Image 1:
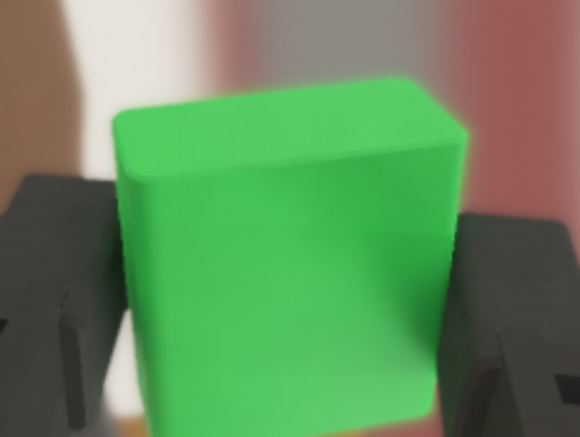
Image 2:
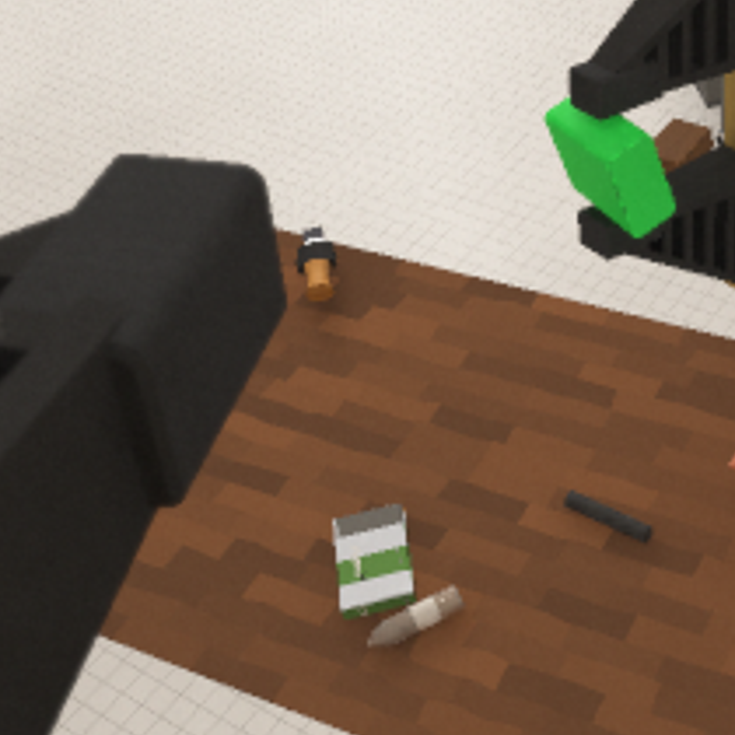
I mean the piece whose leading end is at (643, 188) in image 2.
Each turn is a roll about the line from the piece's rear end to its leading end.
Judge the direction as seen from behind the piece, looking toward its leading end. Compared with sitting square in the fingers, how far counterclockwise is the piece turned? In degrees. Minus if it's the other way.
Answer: -19
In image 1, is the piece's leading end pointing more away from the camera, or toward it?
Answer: toward
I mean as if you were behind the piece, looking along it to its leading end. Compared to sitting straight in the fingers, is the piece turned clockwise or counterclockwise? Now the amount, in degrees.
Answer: clockwise, 19 degrees
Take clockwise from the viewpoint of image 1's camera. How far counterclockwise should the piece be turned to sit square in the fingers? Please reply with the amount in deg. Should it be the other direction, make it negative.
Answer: -19
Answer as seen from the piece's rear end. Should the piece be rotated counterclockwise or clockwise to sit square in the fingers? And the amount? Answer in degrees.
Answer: counterclockwise, 19 degrees
